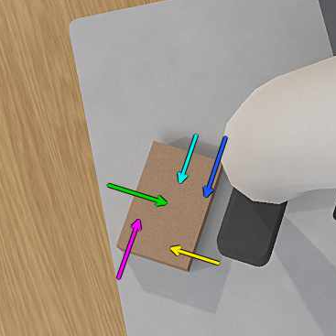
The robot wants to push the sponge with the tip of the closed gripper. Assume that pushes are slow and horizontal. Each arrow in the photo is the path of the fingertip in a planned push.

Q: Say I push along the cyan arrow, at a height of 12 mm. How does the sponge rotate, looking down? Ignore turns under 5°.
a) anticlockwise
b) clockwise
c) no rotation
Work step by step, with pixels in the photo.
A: The push goes from (196, 135) to (180, 181).
In the photo, it goes mostly down.
The center of mass is at (171, 206).
The push's line passes through the center of mass.
Pushing down, through the center of mass, slides it with almost no turn.
Answer: c
